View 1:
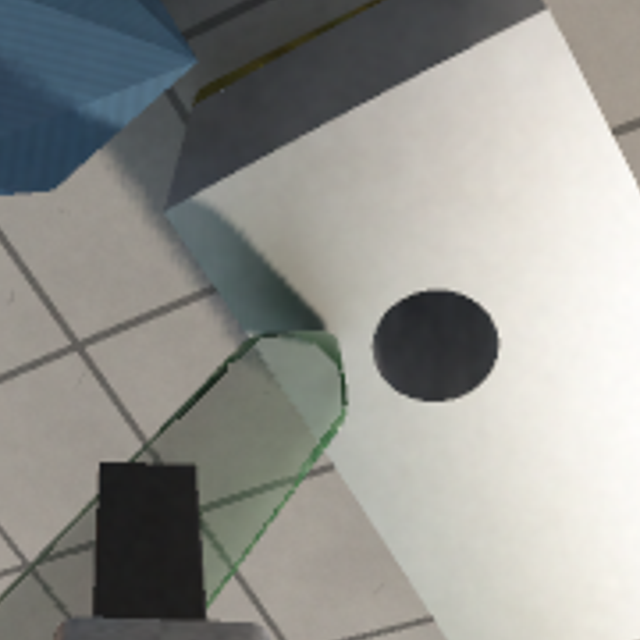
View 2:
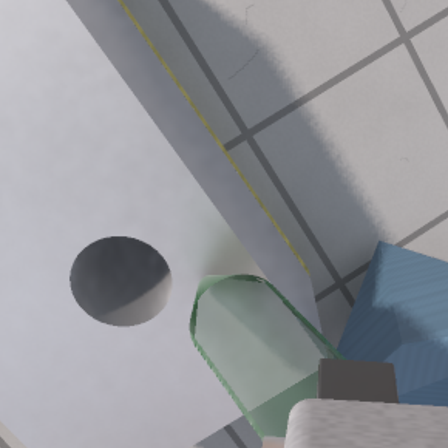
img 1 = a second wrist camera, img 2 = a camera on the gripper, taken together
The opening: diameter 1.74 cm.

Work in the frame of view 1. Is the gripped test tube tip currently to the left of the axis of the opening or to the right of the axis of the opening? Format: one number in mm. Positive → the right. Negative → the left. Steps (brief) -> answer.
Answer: Tip at (325, 345), opening at (435, 347)
Gap along the axis ≈ 1.8 mm
Pushed straight in, it lands at (325, 338)
Its miss has a component of 109.6 px to the left
Scale that way ≈ 7.36 px/mm
Offset = 109.6 / 7.36 = 14.9 mm
Answer: -14.9

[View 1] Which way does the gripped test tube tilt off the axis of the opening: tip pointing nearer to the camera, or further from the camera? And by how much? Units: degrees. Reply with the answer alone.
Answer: Further, 5 degrees

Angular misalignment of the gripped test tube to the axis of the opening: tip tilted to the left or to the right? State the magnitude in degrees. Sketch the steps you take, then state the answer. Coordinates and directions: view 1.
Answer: Tip at (325, 345)
30 mm back along its center line: (238, 448)
If it were straight, that would be at (324, 468)
The difference has a component of 84.8 px to the left
At about 8.61 px/mm, that's 84.8 / 8.61 = 9.8 mm
Its rear end leans asin(9.8 / 30) = 19° that way, so its tip points to the right
Answer: Right, 19 degrees

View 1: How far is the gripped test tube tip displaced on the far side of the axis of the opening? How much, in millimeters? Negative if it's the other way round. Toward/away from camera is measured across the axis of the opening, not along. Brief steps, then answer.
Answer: View 1: tip at (325, 345), opening at (435, 347)
View 2: tip at (209, 285), opening at (121, 282)
Let g be the gap along the axis, d the offset away from view 1's camera, and s the offset to the right in view 1
s ≈ -14.9 mm
In view 1 it looks -2.4 mm out along the axis: 0.48 g + 0.87 d + 0.07 s = -2.4
In view 2 it looks -3.4 mm out along the axis: 0.4 g - 0.82 d + 0.41 s = -3.4
Solving: g = 1.7 mm, d = -2.5 mm
Answer: -2.5
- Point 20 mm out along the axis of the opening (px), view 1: (446, 424)
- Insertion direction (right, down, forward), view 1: [0.12, -0.59, 0.80]
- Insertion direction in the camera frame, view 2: [-0.19, -0.39, 0.90]
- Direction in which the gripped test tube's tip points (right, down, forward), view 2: [-0.51, -0.39, 0.77]
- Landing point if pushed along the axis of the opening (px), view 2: (209, 281)

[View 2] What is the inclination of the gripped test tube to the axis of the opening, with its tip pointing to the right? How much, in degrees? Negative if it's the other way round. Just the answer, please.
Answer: -20

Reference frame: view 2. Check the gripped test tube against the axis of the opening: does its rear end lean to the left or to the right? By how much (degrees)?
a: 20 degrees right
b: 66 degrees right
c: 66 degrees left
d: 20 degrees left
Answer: a
